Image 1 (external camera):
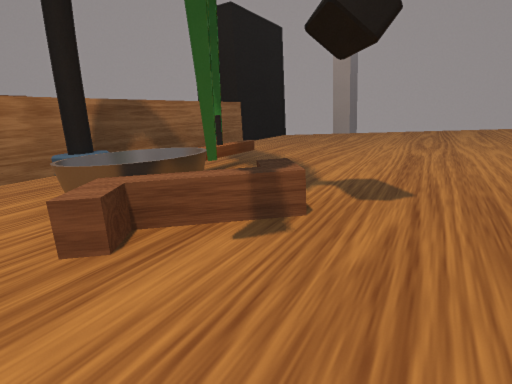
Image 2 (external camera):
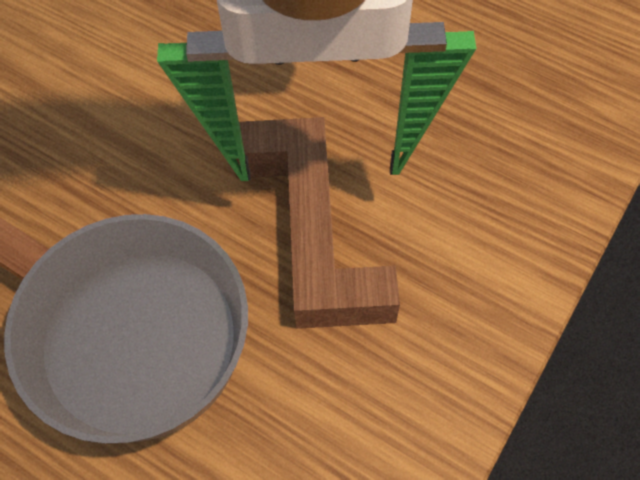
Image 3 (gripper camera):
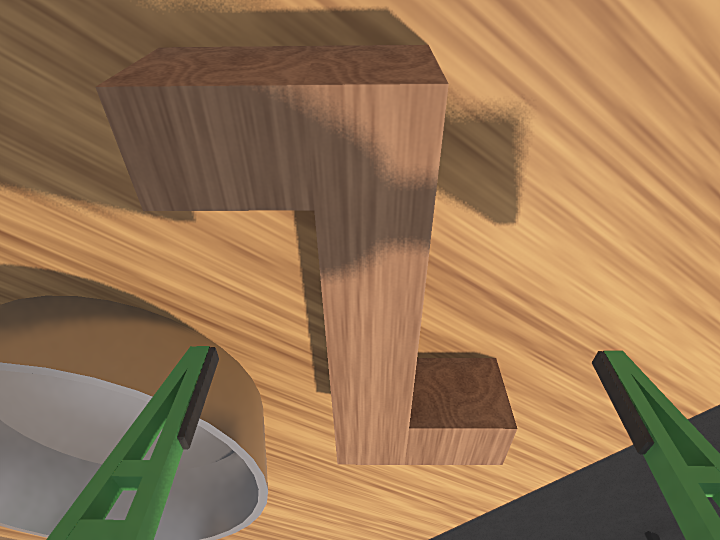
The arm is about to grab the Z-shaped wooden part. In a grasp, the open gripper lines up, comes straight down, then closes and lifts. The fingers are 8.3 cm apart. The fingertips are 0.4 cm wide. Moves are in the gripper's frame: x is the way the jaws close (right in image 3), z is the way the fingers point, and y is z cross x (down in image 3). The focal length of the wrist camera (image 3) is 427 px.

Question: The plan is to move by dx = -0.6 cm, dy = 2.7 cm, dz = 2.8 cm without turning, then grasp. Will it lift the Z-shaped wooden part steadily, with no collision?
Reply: Yes

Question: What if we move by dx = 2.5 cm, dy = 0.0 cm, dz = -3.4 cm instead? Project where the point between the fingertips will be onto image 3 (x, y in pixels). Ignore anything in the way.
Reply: (581, 523)

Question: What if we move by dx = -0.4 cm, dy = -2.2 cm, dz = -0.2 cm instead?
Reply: (395, 286)

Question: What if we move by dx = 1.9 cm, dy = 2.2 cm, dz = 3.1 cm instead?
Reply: (453, 321)

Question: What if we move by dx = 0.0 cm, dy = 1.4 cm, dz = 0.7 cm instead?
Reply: (399, 369)
